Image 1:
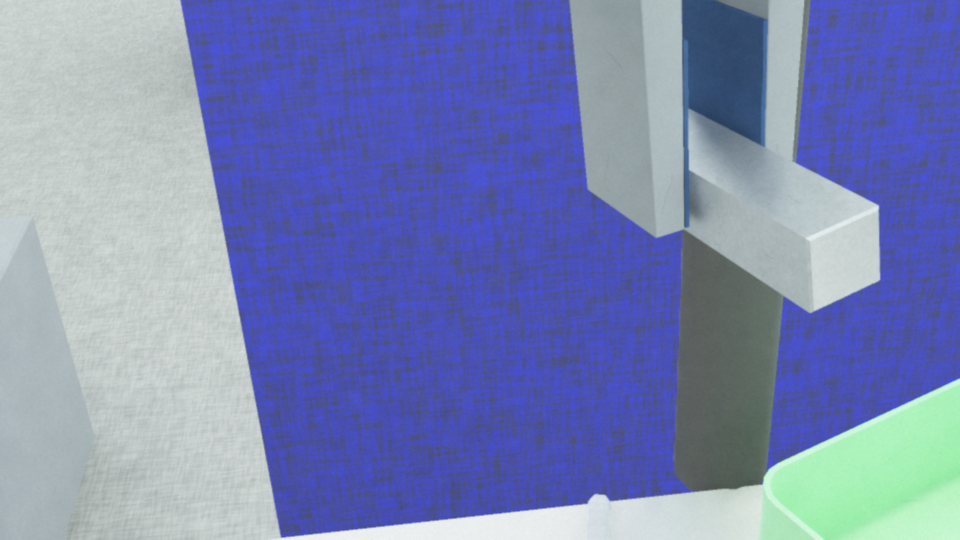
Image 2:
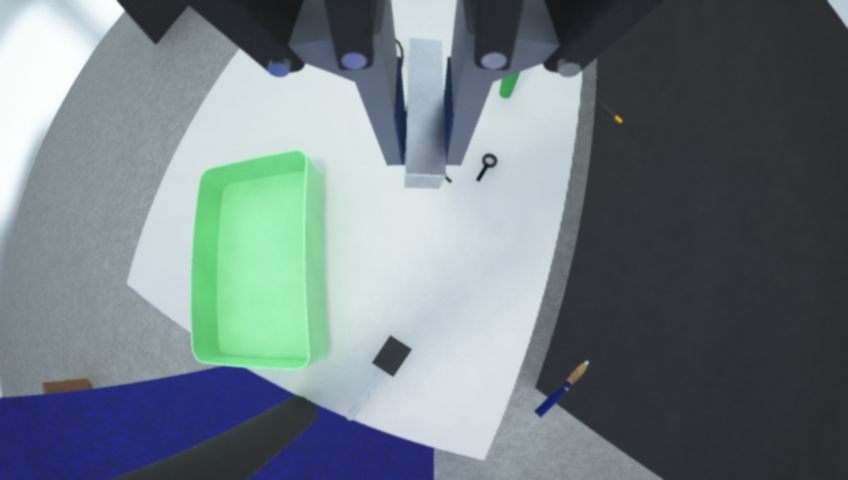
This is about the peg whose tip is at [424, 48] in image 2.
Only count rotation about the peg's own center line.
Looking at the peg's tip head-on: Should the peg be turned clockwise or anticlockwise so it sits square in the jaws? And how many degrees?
clockwise, 6.3°
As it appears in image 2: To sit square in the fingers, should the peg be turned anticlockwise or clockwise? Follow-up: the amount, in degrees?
anticlockwise, 6.3°
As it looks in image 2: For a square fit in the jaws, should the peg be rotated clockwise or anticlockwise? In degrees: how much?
anticlockwise, 6.3°
